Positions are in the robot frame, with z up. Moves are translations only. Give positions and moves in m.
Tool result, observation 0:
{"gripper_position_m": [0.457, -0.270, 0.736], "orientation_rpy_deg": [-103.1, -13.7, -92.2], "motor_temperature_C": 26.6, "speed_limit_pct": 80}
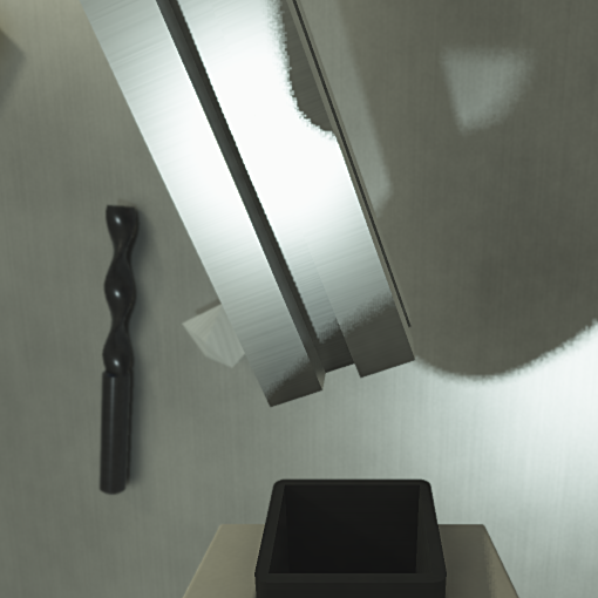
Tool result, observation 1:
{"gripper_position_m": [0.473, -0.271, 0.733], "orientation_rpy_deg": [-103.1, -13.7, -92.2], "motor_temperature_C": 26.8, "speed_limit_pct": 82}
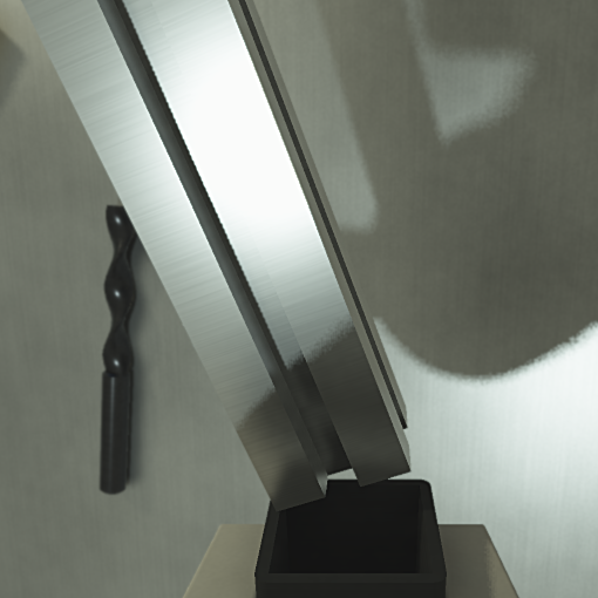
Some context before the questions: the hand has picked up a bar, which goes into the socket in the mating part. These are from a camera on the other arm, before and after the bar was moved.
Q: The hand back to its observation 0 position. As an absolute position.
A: [0.457, -0.270, 0.736]
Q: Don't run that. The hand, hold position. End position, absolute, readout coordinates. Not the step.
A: [0.473, -0.271, 0.733]
